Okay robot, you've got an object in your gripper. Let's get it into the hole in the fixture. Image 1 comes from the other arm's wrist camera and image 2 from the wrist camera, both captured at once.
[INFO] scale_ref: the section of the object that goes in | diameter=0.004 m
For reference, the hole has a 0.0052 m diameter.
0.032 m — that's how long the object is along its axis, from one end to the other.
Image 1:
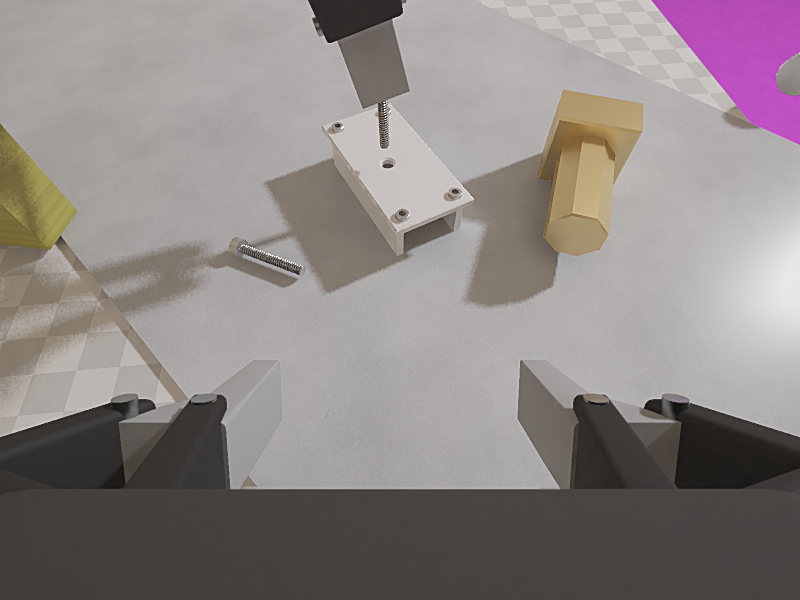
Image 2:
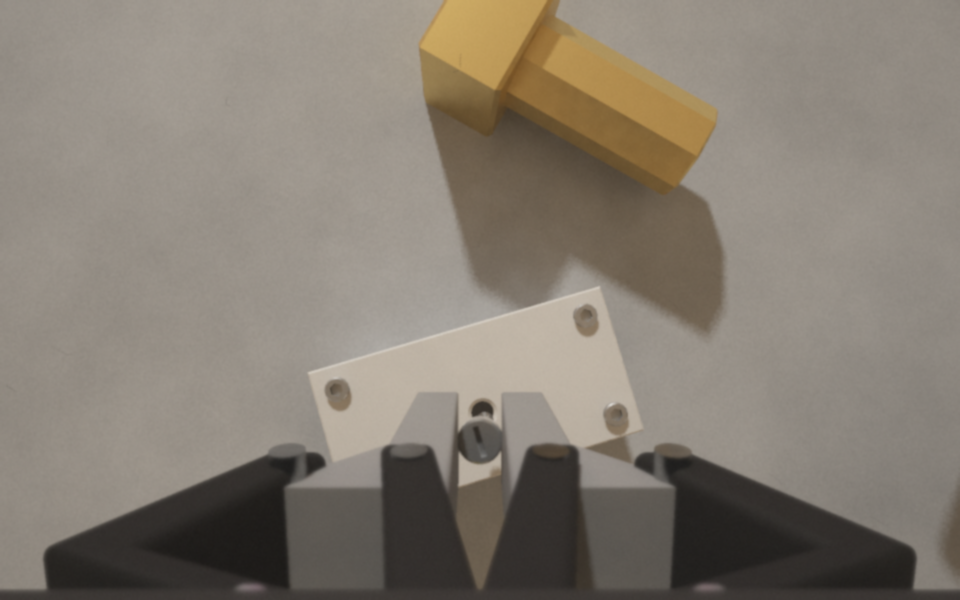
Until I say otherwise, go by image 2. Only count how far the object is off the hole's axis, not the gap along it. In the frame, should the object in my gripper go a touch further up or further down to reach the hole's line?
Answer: up
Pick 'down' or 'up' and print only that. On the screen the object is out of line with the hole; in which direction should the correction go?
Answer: up
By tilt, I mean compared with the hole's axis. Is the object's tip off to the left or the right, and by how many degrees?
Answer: The right, 5°
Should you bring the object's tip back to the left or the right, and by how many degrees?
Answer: The left, 5°
